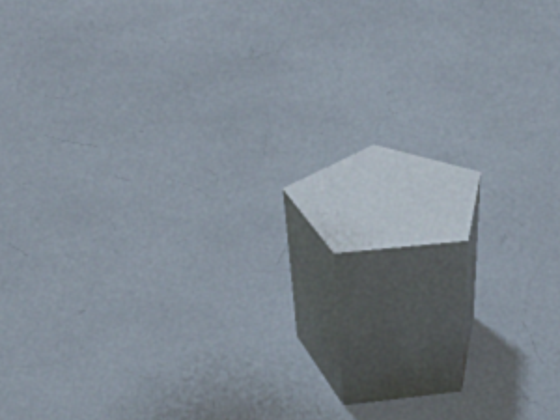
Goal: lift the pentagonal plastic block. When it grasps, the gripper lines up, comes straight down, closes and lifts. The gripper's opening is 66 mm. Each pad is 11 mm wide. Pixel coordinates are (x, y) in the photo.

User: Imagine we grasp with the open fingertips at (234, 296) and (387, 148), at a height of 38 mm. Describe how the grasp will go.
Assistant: It's held firmly, and lifts cleanly.
